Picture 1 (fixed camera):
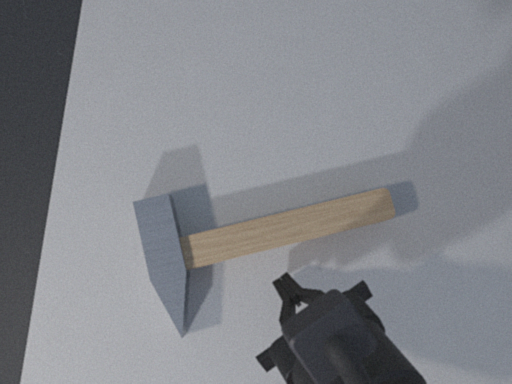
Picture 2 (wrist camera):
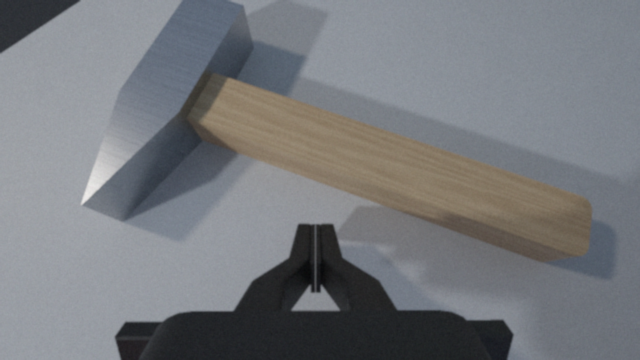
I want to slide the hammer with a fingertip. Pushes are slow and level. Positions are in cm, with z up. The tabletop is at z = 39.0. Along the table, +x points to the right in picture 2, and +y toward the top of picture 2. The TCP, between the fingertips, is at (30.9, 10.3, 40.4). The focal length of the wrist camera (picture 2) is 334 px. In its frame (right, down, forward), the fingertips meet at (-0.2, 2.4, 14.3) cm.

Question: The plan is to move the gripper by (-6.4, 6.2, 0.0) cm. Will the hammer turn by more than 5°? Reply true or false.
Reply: false

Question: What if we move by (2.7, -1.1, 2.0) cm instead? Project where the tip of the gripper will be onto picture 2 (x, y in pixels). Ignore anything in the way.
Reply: (391, 257)

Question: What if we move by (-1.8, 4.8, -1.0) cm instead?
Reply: (280, 145)

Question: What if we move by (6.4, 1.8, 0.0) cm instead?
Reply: (459, 198)

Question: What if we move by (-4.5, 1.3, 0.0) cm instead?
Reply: (212, 208)

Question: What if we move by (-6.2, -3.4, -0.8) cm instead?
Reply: (165, 322)
